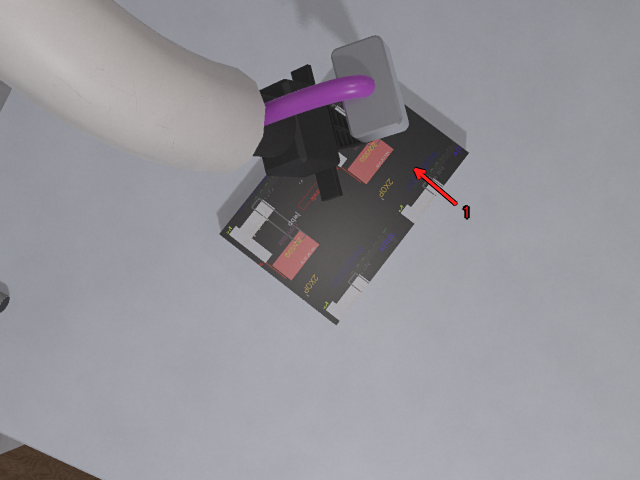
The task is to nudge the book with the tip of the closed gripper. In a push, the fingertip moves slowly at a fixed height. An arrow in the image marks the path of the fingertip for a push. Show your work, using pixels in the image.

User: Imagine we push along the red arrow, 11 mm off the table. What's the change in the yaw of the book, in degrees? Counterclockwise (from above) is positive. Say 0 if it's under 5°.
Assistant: Center of mass: [344, 195]
Path: [455, 203] to [415, 169]
Looking along the push, its line passes 63 mm right of the center of mass.
Pushing on the right turns it counterclockwise.
Answer: 16
